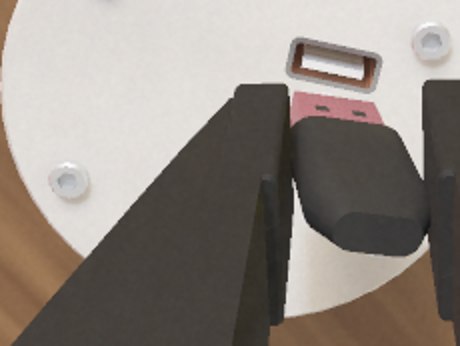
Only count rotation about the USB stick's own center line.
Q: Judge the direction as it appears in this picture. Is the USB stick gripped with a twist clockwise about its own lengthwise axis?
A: Yes
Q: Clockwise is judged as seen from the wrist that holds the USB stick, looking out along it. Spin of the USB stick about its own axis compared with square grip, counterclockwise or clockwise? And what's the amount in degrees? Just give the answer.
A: Clockwise, 13.9 deg
